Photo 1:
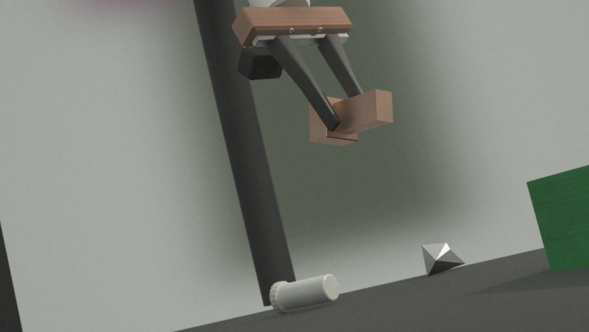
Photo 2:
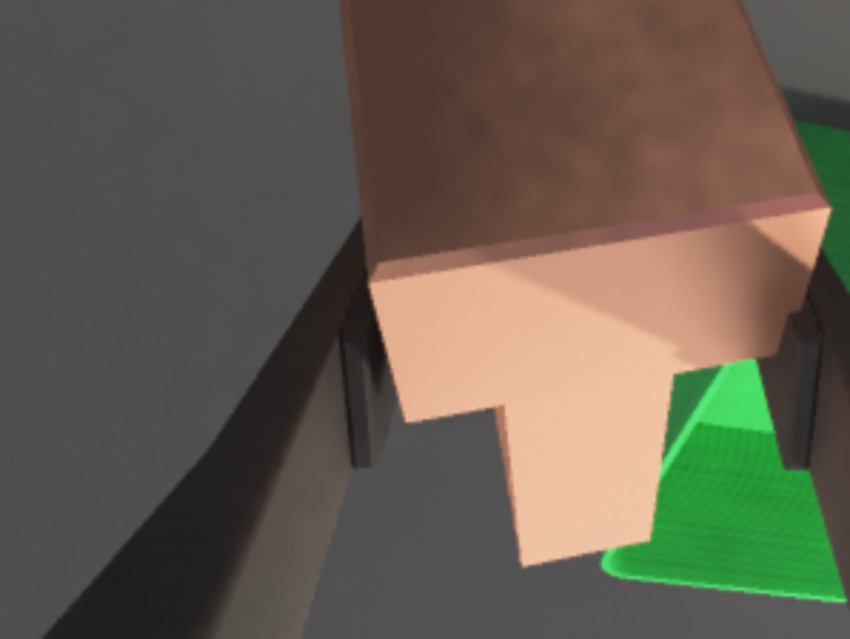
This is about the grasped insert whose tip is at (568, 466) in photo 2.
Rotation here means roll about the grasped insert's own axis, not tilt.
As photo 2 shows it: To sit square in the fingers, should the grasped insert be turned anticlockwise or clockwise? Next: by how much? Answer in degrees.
12 degrees clockwise
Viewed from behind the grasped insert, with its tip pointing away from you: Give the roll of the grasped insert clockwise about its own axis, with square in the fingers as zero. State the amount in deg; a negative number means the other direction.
-12
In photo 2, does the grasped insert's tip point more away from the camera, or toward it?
away
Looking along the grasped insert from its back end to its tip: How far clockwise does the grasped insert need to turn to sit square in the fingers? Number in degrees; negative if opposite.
12
